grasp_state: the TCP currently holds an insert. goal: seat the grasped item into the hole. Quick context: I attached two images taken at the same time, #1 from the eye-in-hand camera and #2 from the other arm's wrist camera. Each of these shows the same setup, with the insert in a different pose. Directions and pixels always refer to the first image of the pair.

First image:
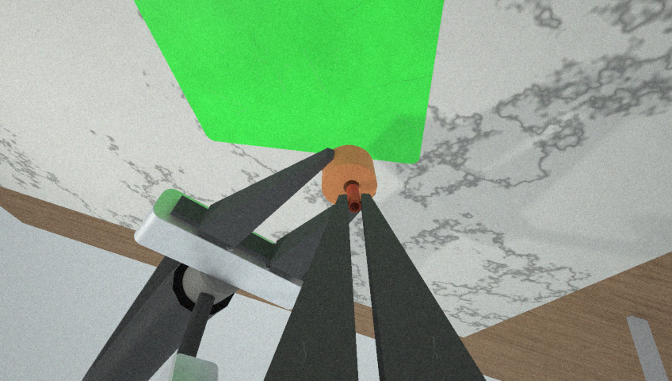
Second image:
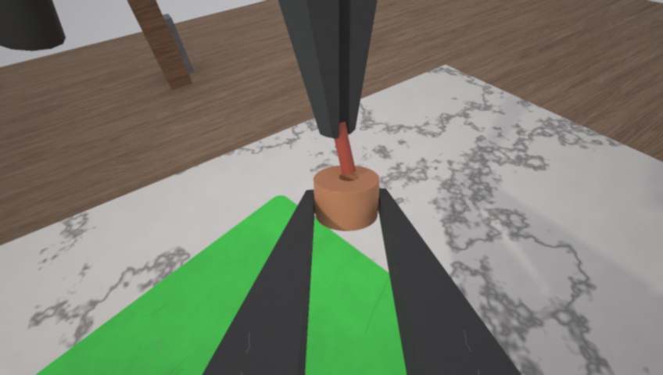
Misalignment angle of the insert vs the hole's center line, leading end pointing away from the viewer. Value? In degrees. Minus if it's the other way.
18
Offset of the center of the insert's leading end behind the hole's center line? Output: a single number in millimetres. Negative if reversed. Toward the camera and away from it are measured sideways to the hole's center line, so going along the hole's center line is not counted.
0
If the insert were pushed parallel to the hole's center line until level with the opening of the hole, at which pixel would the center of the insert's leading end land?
(352, 187)

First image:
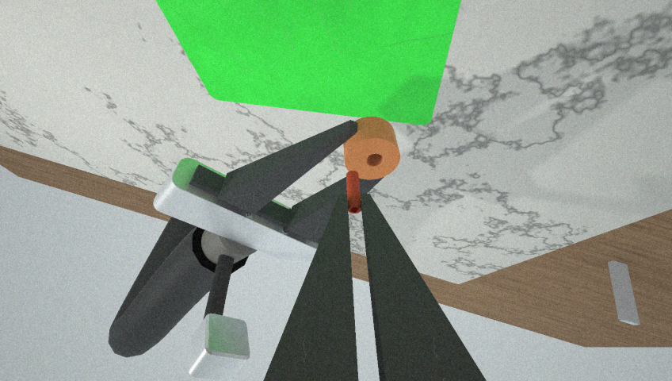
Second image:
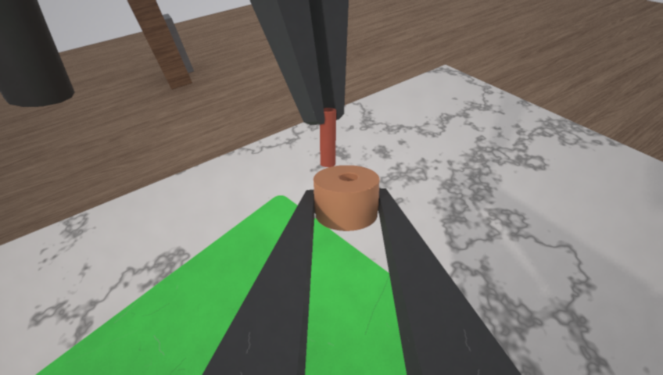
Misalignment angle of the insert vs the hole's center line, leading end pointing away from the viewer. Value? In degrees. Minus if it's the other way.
-3
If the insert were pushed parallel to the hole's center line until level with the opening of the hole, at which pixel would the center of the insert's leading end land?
(351, 161)

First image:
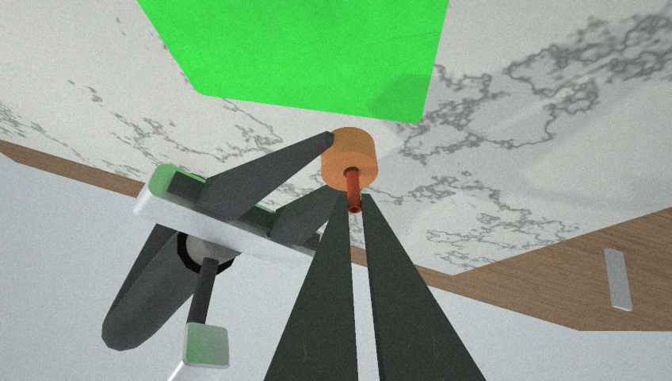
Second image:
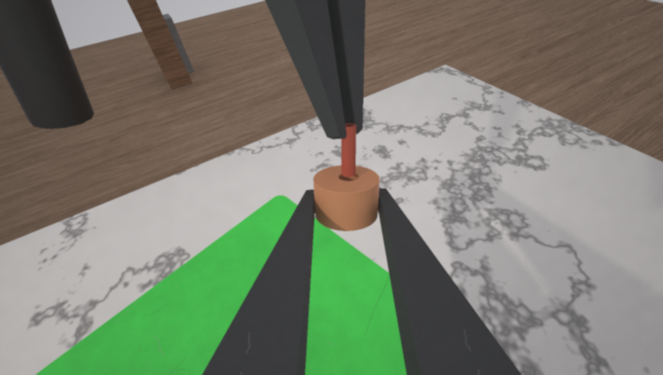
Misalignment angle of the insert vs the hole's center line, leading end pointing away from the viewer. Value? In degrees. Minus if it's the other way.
0
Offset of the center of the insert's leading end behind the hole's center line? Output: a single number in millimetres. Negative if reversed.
0
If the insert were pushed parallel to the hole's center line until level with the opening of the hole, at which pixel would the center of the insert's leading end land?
(352, 173)
